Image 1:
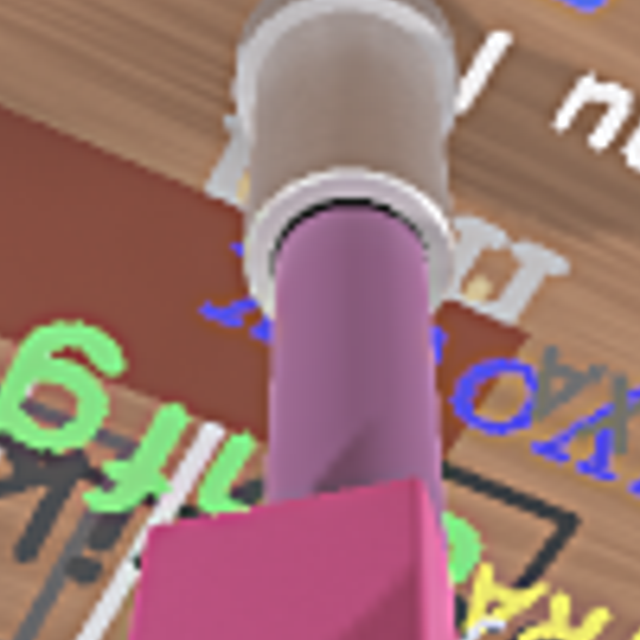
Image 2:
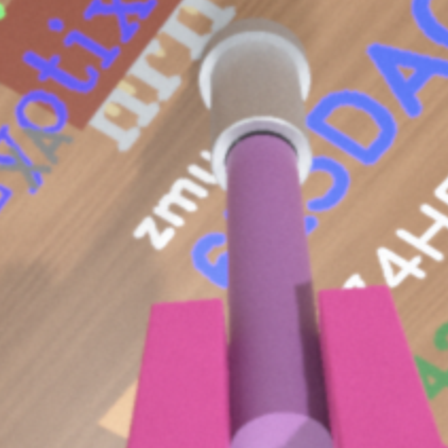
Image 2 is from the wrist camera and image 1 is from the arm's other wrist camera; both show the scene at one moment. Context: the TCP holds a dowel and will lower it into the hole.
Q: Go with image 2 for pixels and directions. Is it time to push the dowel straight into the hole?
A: Yes. It's lined up and straight, so slide it straight in.
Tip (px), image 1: [351, 271]
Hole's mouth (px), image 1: [349, 264]
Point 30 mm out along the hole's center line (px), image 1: [352, 497]
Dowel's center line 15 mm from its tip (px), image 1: [353, 380]
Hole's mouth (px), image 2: [261, 162]
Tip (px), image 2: [261, 166]
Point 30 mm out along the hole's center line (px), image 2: [270, 266]
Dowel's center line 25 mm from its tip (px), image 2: [267, 251]
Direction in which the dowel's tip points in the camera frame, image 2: [-0.05, -0.52, 0.86]
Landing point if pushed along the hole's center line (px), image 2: [261, 163]
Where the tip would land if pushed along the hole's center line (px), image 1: [351, 264]
